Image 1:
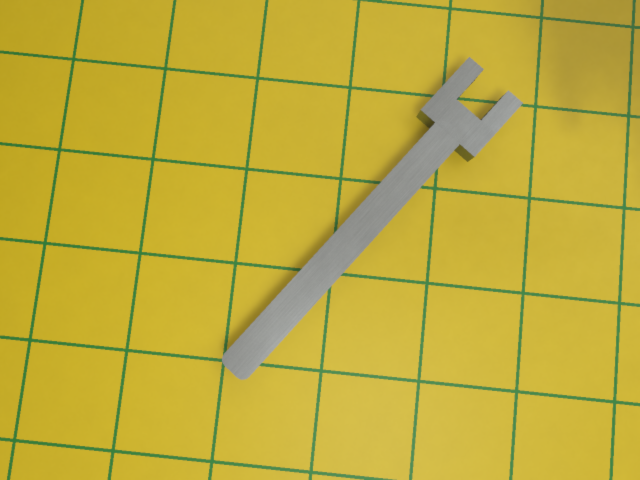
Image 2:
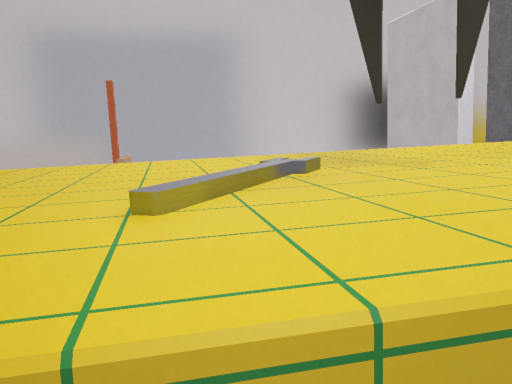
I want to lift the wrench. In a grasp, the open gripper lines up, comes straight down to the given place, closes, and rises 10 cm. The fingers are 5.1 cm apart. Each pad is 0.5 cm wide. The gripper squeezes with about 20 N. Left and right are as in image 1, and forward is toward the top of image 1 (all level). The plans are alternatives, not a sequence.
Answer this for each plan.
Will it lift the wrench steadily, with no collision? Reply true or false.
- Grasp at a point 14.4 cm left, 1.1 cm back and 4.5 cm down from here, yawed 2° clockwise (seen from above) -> true
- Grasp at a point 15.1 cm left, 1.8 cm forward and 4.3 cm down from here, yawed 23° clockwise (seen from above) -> false
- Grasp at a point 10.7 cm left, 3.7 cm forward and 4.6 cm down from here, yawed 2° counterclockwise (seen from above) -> true
